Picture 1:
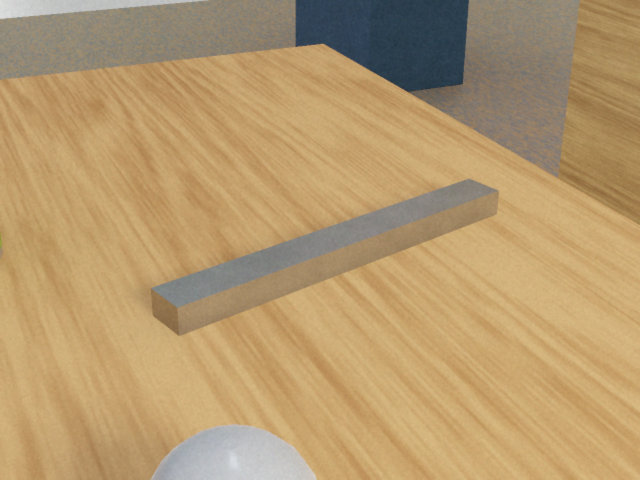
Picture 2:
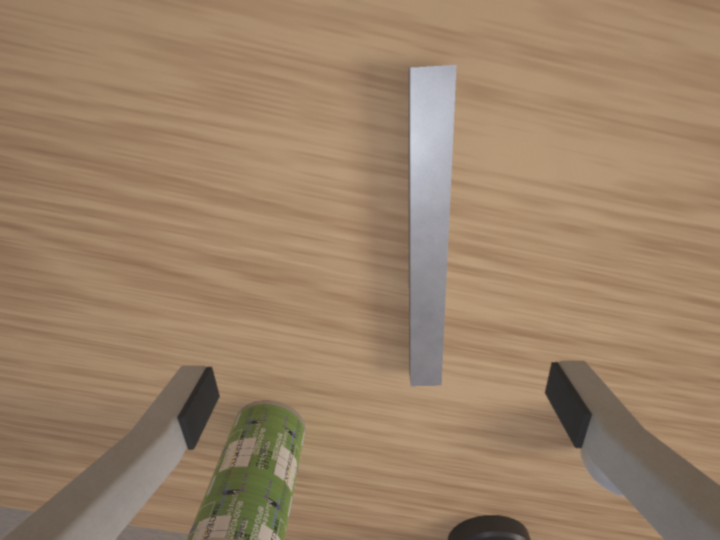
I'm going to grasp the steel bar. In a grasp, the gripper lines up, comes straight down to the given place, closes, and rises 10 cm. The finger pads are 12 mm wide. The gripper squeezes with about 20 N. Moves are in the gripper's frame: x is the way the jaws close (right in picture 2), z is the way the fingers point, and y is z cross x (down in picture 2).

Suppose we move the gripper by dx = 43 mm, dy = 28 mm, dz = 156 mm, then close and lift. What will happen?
It's held firmly, and lifts cleanly.

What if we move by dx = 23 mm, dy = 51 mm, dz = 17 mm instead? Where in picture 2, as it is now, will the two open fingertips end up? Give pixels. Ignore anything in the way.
[312, 446] and [565, 445]

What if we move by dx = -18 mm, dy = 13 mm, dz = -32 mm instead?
[115, 508] and [516, 509]

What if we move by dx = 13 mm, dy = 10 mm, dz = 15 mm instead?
[272, 374] and [562, 370]

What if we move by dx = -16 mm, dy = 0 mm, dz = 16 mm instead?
[186, 350] and [478, 345]

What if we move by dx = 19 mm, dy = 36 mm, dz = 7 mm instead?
[295, 440] and [576, 439]

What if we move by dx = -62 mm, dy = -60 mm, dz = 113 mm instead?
[154, 139] and [350, 131]

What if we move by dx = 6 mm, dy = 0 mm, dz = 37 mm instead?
[265, 316] and [524, 311]

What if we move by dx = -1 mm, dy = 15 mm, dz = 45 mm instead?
[258, 334] and [494, 330]
